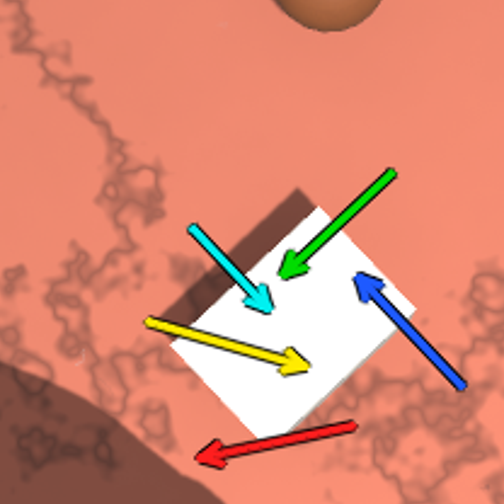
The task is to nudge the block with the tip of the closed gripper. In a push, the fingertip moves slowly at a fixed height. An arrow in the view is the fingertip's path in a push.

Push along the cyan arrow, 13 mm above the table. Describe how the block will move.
It slides along with almost no turn.
